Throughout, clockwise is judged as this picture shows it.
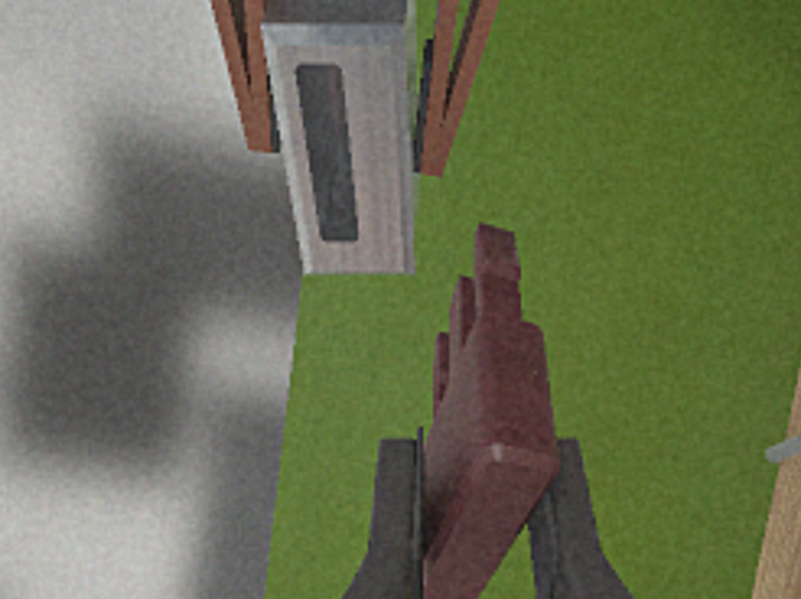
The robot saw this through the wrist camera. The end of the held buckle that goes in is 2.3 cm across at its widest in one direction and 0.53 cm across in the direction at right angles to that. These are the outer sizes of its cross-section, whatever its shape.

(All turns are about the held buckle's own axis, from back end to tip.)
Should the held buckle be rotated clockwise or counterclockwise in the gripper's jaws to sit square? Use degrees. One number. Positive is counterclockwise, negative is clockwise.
17.6

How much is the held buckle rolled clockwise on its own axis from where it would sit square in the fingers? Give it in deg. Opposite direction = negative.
17.6

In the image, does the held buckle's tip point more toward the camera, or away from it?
Away
